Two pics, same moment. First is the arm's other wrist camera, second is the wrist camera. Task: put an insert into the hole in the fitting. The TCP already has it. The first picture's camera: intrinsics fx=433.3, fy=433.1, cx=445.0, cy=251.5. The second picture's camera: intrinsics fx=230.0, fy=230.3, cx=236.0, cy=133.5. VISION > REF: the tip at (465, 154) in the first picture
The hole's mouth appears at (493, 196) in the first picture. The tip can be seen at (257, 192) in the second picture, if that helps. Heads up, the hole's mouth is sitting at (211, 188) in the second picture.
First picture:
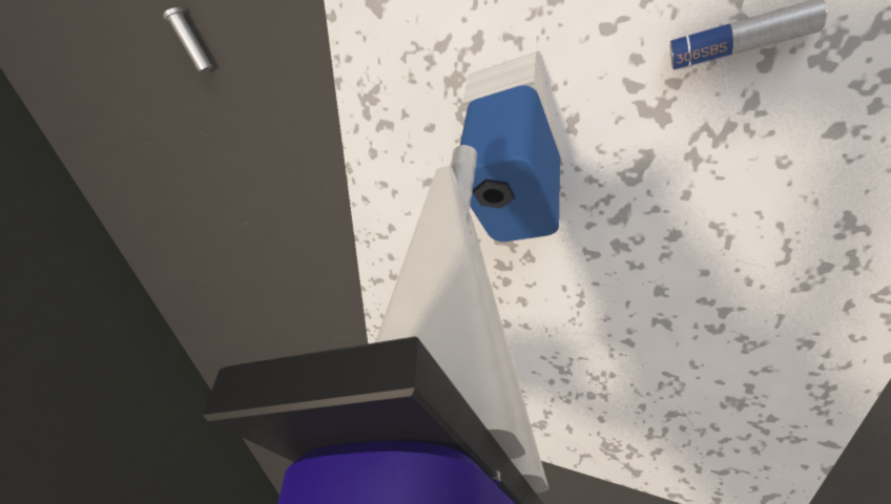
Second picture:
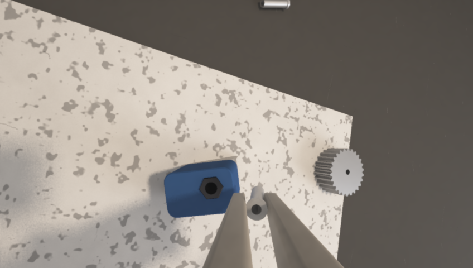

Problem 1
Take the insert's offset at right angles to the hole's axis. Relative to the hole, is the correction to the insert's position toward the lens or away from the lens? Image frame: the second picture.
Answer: Away from the lens
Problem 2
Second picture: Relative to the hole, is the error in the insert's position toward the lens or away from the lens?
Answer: Toward the lens
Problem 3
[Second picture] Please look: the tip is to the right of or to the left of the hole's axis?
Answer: Right
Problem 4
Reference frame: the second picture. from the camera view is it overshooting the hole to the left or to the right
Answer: to the right
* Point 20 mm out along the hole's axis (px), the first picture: (487, 239)
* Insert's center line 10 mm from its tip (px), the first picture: (460, 178)
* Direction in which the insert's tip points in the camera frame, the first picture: [0.15, -0.85, 0.51]
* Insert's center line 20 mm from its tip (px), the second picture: (257, 202)
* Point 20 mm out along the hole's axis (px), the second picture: (204, 197)
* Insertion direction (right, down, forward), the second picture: [0.08, -0.02, 1.00]
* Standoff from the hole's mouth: 9 mm
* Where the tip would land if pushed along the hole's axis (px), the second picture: (257, 188)
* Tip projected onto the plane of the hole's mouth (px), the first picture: (468, 134)
